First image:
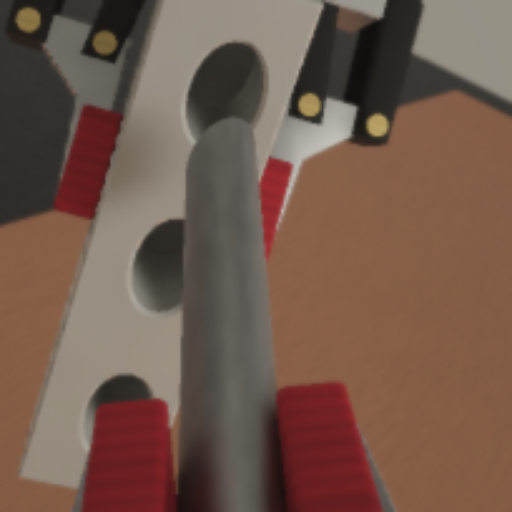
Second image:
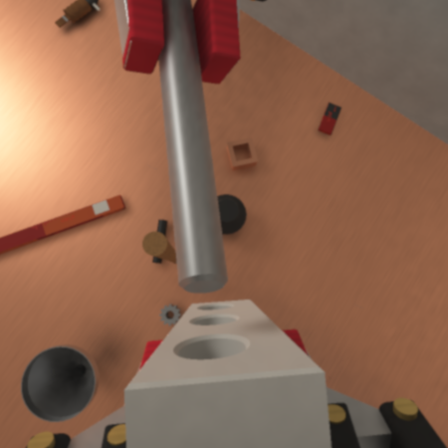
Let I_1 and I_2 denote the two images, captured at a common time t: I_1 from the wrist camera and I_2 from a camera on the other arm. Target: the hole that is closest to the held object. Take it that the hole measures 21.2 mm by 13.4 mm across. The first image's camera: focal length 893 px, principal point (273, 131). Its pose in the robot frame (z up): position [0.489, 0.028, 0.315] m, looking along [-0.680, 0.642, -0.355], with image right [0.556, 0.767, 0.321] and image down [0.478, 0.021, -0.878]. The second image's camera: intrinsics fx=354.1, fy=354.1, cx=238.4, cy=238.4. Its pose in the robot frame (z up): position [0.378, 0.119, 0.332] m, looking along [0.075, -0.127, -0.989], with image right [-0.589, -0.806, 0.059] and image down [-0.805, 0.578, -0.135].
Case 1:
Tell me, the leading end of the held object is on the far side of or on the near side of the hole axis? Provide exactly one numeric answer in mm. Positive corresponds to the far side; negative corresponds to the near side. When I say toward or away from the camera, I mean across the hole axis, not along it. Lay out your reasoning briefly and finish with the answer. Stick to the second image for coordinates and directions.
The second image: tip at (204, 287), hole at (212, 344)
The first image: tip at (220, 157), hole at (224, 98)
Let g be the gap along the axis, d the offset away from the second image's camera, and s the offset to the right in the second image
s ≈ -0.8 mm
In the second image it looks 12.3 mm out along the axis: 0.98 g + 0.2 d = 12.3
In the first image it looks 10.2 mm out along the axis: 0.32 g + 0.89 d - 0.34 s = 10.2
Solving: g = 11.1 mm, d = 7.2 mm
Answer: 7.2
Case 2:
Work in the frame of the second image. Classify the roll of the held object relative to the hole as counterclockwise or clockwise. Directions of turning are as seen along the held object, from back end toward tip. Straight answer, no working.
Clockwise
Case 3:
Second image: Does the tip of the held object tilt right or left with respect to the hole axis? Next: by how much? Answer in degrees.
3 deg right
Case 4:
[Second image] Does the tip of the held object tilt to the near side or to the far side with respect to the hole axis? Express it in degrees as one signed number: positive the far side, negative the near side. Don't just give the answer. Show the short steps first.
If it were straight, the held object would be seen about 87° from end-on
It's seen about 100° from end-on
Its back end leans 100 - 87 = 13° to the far side, so its tip points to the near side
Answer: -13
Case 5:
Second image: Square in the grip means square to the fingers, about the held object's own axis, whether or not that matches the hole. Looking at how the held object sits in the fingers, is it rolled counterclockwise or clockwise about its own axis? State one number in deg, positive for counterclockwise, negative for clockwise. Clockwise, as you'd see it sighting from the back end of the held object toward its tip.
-23
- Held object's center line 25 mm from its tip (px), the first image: (222, 253)
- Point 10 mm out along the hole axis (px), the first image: (226, 116)
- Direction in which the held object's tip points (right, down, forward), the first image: [-0.07, -0.55, 0.83]
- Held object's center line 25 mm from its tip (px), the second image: (193, 185)
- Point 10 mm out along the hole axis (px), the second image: (208, 294)
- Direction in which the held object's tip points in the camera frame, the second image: [0.14, 0.95, -0.29]
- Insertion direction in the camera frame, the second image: [0.07, 0.99, -0.08]
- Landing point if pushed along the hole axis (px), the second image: (207, 338)
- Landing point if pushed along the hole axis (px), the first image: (218, 134)
